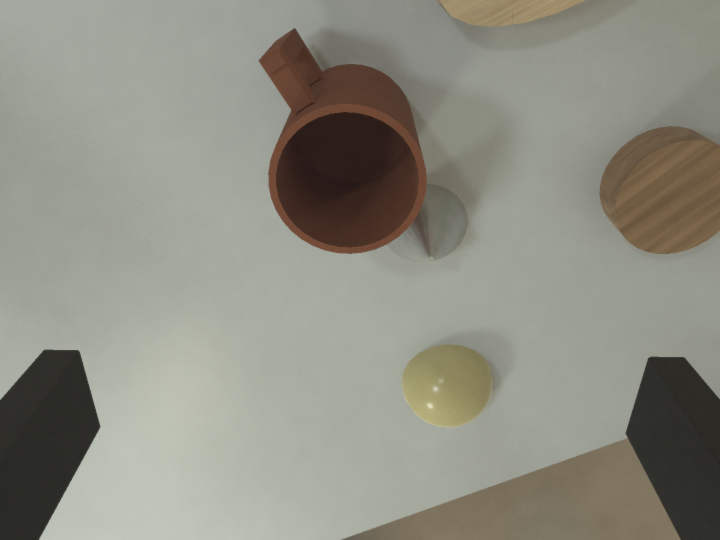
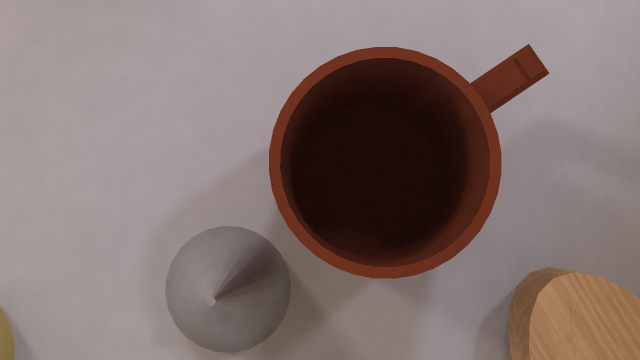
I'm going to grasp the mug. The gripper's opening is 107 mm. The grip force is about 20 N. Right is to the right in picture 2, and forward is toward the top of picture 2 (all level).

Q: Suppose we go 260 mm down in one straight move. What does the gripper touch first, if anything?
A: The table
